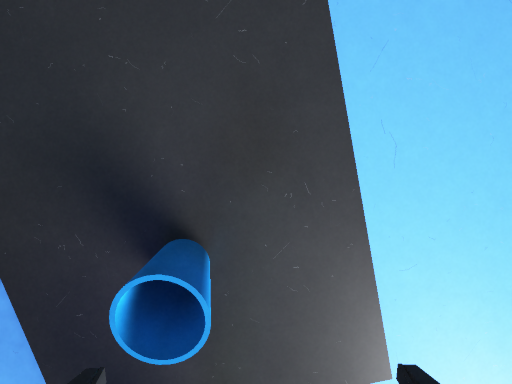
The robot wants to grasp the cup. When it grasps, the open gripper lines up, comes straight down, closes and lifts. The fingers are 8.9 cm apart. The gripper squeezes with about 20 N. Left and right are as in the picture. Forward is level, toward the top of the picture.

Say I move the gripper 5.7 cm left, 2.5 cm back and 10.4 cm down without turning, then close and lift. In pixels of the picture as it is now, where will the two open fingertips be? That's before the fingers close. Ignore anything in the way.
(77, 286) and (229, 285)

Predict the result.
The fingers miss it, and close on air.
